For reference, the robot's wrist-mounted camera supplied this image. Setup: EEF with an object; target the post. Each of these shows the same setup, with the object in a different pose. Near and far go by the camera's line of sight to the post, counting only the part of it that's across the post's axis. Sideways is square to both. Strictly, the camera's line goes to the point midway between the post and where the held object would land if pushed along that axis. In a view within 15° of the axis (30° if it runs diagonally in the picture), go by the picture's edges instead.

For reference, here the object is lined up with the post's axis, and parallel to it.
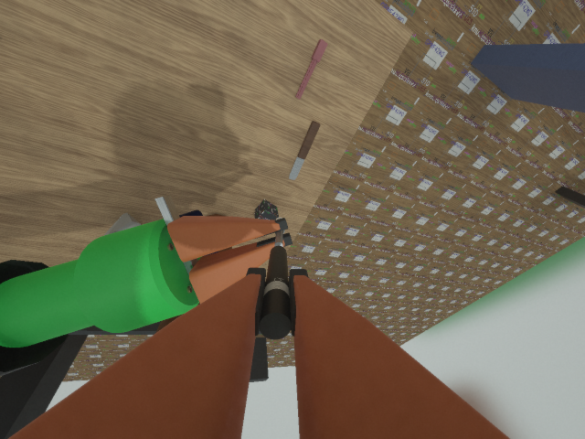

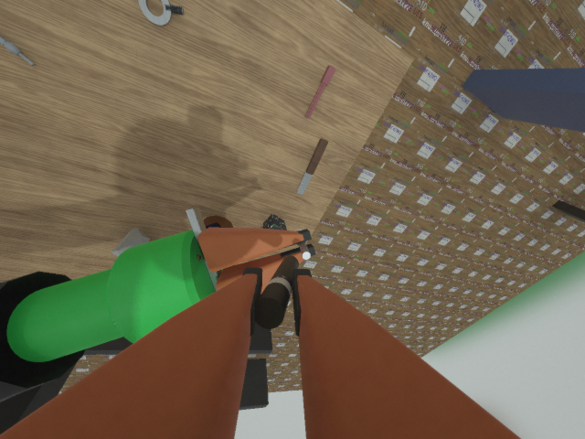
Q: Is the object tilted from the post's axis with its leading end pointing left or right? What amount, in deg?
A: right, 8°
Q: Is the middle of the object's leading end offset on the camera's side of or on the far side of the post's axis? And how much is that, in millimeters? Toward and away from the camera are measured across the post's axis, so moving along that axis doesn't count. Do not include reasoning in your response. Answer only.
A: camera's side, 2.7 mm
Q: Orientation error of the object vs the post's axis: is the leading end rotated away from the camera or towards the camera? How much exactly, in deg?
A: away, 8°
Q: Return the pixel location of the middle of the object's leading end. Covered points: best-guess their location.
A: [290, 263]

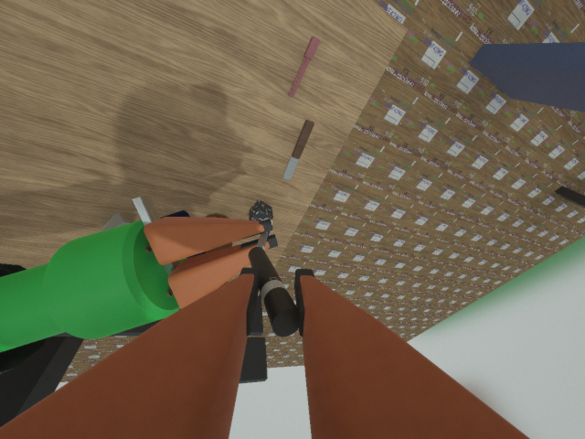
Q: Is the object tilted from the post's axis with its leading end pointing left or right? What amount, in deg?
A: left, 16°
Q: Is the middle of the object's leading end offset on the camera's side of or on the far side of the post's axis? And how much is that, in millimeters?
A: far side, 0.8 mm
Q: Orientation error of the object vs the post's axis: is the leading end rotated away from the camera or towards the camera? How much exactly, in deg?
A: away, 5°
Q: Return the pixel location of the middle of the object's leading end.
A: [256, 254]

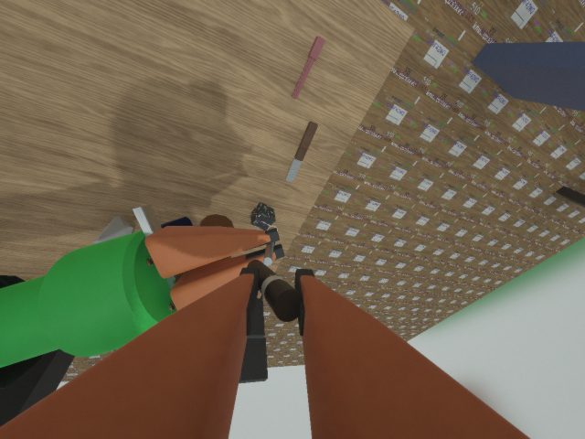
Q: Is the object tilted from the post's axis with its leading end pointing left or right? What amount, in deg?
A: left, 14°
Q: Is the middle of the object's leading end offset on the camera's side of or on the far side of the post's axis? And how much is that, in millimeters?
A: far side, 4.5 mm
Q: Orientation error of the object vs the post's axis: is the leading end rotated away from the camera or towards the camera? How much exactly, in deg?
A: away, 18°
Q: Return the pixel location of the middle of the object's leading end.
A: [255, 268]

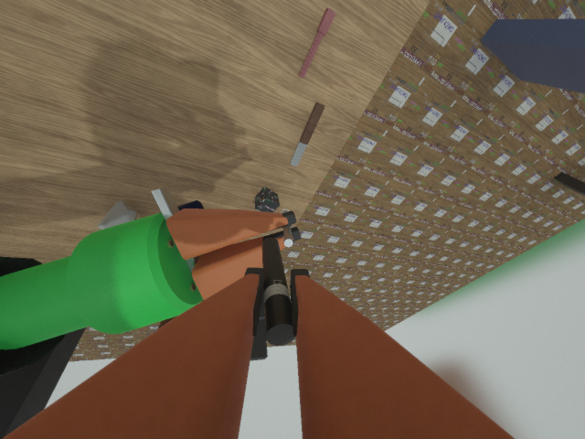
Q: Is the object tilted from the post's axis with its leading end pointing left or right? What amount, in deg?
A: left, 6°
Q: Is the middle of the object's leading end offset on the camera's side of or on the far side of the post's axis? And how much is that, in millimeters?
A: camera's side, 0.6 mm
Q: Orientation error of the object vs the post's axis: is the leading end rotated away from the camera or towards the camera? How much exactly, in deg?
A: towards, 6°
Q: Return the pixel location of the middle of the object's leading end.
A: [270, 244]

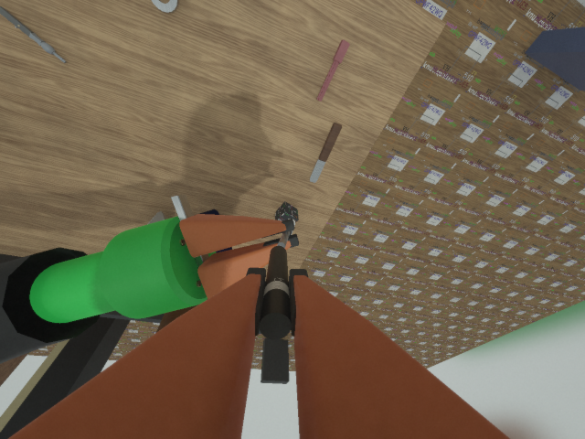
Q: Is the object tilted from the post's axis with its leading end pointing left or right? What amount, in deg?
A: left, 8°
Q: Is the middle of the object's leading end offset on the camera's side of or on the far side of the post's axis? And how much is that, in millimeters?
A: far side, 0.1 mm
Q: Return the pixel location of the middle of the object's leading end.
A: [278, 253]
